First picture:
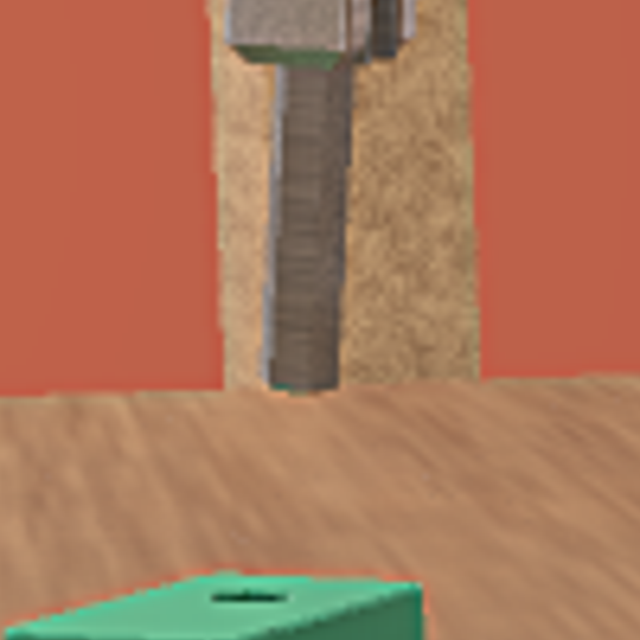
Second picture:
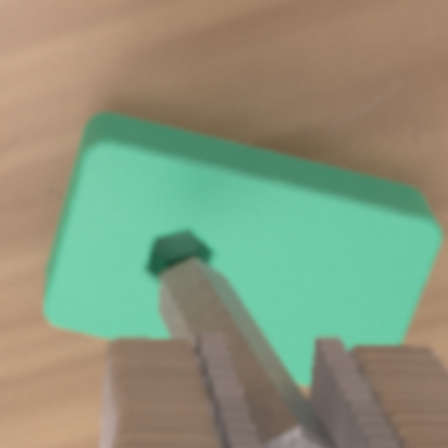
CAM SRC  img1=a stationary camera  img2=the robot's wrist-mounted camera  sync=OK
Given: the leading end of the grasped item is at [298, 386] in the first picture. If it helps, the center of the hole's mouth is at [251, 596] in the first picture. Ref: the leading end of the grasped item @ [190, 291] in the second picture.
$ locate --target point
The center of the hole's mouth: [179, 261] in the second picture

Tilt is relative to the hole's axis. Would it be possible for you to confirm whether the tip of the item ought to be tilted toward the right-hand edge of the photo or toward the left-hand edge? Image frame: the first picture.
It ought to be tilted toward the right-hand edge.
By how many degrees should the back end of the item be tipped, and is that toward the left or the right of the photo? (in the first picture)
5°, toward the left.
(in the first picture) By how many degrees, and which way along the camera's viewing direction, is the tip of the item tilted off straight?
8° away from the camera
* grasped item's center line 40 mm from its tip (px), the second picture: [275, 440]
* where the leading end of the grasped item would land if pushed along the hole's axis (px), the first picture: [306, 596]
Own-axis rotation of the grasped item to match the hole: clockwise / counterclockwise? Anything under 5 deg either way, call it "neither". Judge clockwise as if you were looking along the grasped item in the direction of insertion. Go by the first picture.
clockwise
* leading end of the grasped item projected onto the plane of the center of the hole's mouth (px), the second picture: [179, 219]
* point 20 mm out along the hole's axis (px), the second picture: [189, 335]
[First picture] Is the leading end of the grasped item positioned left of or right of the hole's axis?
right
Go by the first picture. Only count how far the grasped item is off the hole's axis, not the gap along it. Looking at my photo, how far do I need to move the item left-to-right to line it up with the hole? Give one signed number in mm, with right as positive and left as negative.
-5 mm
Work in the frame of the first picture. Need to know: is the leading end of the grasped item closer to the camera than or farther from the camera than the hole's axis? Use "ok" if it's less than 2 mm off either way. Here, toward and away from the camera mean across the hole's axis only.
ok
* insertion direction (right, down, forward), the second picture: [0.06, -0.45, 0.89]
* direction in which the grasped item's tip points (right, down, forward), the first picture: [-0.02, 0.99, 0.17]
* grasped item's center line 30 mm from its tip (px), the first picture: [314, 85]
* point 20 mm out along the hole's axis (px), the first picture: [243, 394]
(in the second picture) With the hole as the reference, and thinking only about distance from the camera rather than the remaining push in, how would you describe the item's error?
Closer to the camera than the target
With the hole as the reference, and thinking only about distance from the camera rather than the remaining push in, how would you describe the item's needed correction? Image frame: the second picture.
Further from the camera
